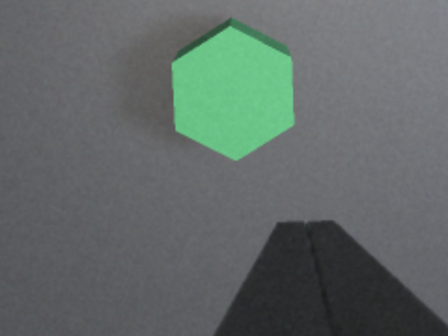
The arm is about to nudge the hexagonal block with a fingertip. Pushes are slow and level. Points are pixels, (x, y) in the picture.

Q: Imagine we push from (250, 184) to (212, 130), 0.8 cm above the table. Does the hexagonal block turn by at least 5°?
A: Yes
